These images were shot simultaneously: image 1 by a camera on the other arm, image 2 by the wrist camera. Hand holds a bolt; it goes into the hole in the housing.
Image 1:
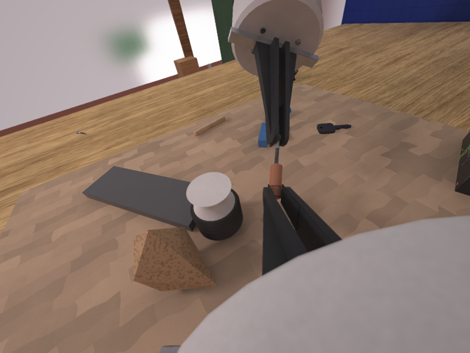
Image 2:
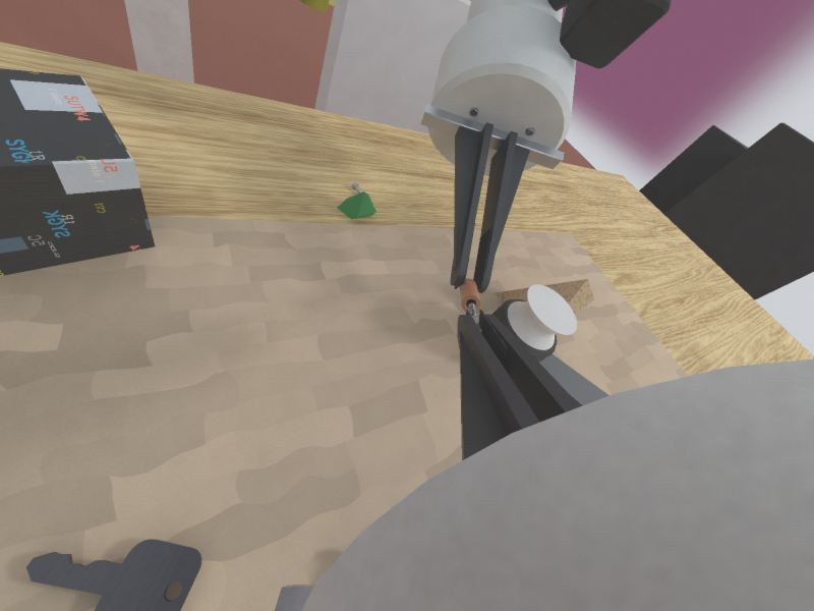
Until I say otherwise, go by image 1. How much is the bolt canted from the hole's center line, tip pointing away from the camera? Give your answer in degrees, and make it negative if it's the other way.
0
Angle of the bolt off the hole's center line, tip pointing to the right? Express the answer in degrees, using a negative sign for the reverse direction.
0
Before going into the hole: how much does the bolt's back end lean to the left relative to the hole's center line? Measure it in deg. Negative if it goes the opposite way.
0
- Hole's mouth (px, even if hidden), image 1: (276, 166)
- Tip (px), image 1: (276, 164)
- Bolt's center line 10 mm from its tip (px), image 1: (277, 152)
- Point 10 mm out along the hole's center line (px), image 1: (277, 154)
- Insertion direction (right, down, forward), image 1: [-0.14, 0.92, -0.37]
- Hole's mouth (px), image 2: (471, 304)
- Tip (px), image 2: (471, 305)
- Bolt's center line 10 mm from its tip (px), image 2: (473, 315)
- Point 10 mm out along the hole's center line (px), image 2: (472, 313)
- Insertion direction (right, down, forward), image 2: [0.11, -0.40, 0.91]
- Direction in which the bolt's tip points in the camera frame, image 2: [0.11, -0.40, 0.91]
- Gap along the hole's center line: 0.0018 m
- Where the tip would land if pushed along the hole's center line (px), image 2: (471, 304)
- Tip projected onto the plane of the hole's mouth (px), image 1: (276, 166)
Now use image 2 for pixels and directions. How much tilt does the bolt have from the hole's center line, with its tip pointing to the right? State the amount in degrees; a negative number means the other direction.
0
